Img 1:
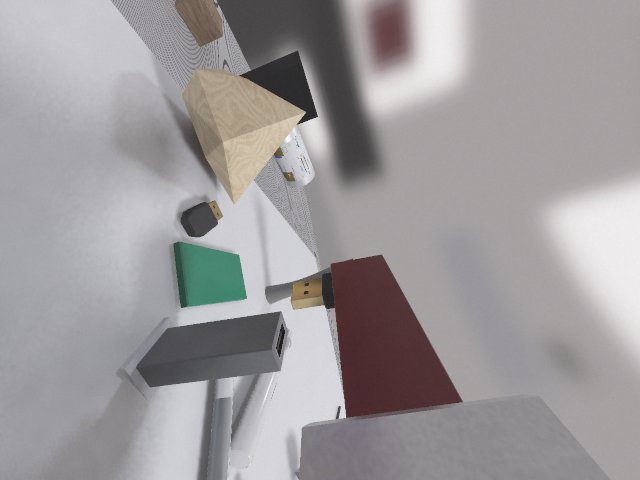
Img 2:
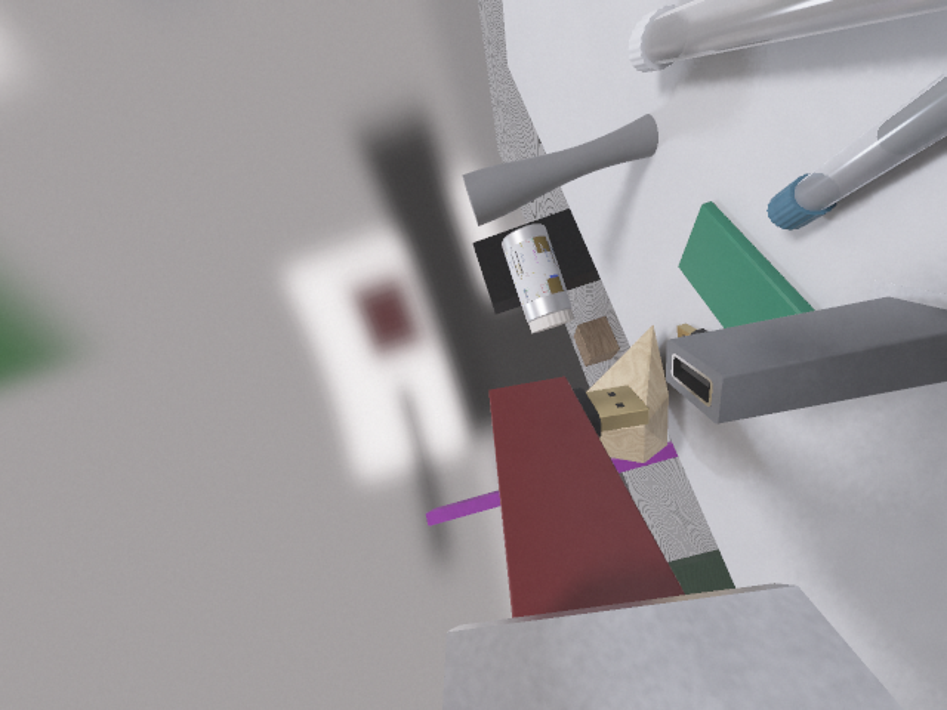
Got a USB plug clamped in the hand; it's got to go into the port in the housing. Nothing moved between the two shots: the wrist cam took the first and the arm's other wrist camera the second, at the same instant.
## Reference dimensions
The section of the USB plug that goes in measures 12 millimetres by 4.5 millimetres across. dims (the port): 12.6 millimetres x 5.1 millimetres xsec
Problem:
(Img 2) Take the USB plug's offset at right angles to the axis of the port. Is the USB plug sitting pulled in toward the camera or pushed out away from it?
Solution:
Pushed out away from the camera, 15 mm.
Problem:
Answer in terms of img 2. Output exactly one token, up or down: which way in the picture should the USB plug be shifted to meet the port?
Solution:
up
